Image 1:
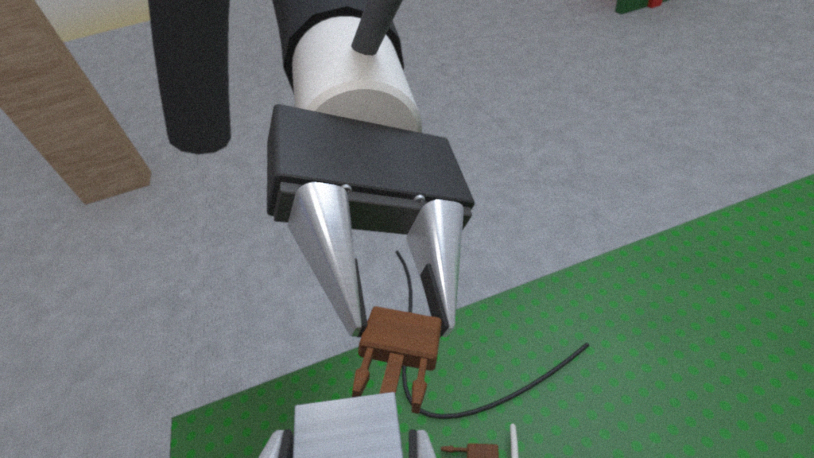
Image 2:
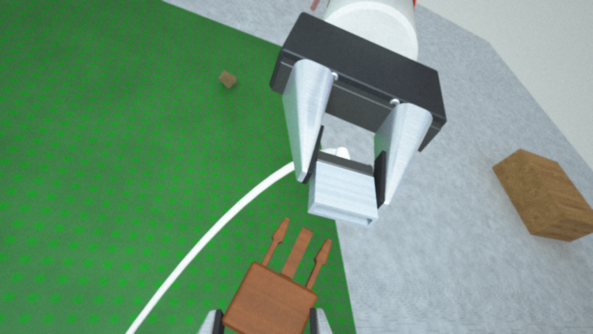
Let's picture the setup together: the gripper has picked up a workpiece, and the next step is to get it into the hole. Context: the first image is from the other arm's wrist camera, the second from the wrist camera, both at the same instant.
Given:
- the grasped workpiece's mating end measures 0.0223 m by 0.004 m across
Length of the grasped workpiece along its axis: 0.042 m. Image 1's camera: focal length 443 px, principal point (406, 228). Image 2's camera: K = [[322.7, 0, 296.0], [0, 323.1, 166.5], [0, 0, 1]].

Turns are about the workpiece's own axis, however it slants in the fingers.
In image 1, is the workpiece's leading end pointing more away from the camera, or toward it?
toward
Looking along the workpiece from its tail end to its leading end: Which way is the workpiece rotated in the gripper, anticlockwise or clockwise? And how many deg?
clockwise, 9°
